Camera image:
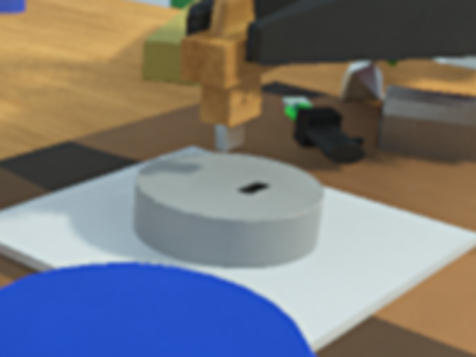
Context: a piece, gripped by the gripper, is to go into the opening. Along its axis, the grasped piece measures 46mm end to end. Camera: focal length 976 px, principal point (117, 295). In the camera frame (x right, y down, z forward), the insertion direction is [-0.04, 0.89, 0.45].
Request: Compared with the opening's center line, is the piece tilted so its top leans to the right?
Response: no
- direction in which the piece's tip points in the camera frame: [0.03, 0.88, 0.47]
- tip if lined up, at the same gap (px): (256, 161)
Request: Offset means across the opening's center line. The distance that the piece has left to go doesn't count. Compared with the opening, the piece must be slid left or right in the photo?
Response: Right
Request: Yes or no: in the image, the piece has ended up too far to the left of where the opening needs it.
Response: Yes
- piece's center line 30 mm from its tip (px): (232, 36)
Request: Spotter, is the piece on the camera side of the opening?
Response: No
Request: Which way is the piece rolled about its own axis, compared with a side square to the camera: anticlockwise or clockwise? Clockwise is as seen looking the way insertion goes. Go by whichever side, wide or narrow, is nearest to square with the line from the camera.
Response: clockwise
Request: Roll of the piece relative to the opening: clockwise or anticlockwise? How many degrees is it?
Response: Hard to tell from this view: probably between 22° clockwise and 13° anticlockwise. A closer look or another angle would help.
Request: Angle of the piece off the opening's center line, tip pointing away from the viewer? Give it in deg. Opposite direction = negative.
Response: 2
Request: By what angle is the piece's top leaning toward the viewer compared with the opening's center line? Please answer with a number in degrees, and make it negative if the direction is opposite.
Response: 2
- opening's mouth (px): (253, 188)
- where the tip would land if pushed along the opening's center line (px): (227, 171)
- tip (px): (229, 146)
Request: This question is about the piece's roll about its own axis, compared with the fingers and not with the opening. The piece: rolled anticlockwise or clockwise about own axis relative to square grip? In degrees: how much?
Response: Unclear from this view: somewhere between 11° clockwise and 24° anticlockwise. I'd look again from closer, or from another side.
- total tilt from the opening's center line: 4°
